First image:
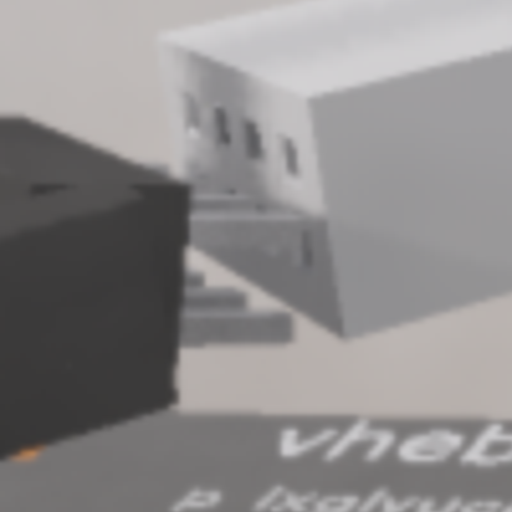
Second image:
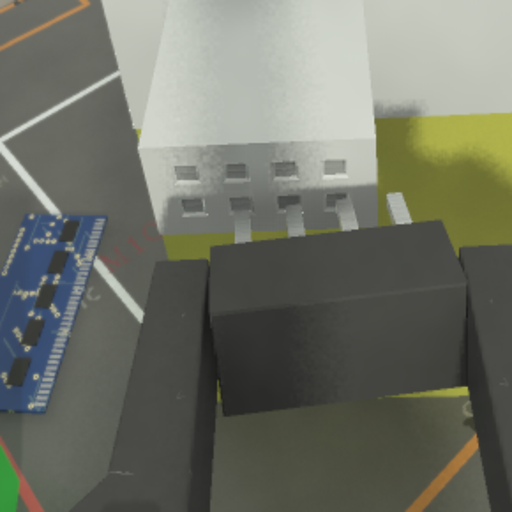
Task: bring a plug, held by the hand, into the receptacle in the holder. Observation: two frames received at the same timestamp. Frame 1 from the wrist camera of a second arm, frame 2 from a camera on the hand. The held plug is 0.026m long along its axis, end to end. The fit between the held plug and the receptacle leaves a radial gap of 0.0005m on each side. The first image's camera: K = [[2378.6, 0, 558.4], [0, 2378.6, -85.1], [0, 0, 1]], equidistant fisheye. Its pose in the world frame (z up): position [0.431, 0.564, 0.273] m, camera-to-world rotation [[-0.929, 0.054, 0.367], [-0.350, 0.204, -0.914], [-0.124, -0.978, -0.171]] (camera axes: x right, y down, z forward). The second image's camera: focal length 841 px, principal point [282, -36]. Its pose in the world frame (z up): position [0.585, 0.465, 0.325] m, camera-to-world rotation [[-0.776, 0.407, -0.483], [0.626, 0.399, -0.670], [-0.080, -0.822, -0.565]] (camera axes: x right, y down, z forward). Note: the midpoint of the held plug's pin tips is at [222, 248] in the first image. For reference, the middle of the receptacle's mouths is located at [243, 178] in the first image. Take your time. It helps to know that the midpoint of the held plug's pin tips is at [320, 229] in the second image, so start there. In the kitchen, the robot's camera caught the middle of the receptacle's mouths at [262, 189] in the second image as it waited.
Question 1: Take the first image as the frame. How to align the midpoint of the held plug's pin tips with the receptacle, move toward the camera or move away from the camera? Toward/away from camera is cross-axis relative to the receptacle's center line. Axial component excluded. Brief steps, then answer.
The first image: leading end at [222, 248], receptacle at [243, 178]
The second image: leading end at [320, 229], receptacle at [262, 189]
Let g be the gap along the axis, d the offset away from the first image's camera, and s the offset downward in the first image
s ≈ 5.5 mm
In the first image it looks 3.2 mm out along the axis: 0.95 g + 0.32 d = 3.2
In the second image it looks 9.5 mm across the axis (right is positive): -0.91 d + 0.41 s = 9.5
Solving: g = 6.1 mm, d = -8.0 mm
So: Away
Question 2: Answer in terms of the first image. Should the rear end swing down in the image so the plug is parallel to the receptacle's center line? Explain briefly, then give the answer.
Leading end at [222, 248]
10 mm back along its center line: [117, 248]
If it were straight, that would be at [113, 276]
The difference has a component of 26.4 px up in the image
At about 11.93 px/mm, that's 26.4 / 11.93 = 2.2 mm
Its rear end leans asin(2.2 / 10) = 13° that way, so its leading end points down in the image
So: Yes
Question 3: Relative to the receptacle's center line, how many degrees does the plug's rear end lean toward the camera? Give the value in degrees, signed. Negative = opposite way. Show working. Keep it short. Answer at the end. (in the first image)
If it were straight, the plug would be seen about 72° from end-on
It's seen about 62° from end-on
Its rear end leans 72 - 62 = 10° toward the camera, so its leading end points away from the camera
So: 10
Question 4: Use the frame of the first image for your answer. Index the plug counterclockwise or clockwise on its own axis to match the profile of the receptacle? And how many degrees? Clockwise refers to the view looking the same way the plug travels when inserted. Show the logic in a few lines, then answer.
Across its leading end, its midline runs from [217, 307] to [228, 188]
Matched to the receptacle, that would run from [217, 307] to [227, 188]
So it's rolled about 0°
So: 0°
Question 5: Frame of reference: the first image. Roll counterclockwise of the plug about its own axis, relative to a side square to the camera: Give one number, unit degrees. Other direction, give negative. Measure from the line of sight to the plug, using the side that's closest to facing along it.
-12
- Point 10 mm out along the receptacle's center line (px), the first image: [139, 204]
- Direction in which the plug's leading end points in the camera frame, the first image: [0.80, 0.07, 0.59]
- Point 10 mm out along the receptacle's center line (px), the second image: [259, 240]
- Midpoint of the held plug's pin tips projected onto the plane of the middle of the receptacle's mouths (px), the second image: [319, 198]
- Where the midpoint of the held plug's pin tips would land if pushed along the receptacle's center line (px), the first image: [287, 231]
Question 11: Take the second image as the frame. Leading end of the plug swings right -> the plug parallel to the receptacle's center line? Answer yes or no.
Yes
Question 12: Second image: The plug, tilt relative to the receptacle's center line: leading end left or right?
Left
